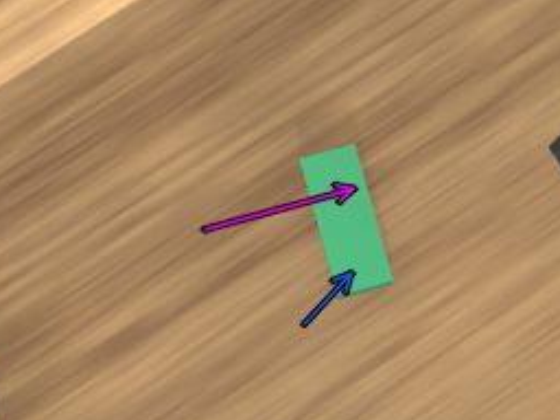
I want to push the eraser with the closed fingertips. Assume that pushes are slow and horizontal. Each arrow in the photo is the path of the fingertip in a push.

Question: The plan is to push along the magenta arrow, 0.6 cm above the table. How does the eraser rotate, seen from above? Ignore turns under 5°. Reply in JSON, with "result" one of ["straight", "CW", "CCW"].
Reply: {"result": "CW"}
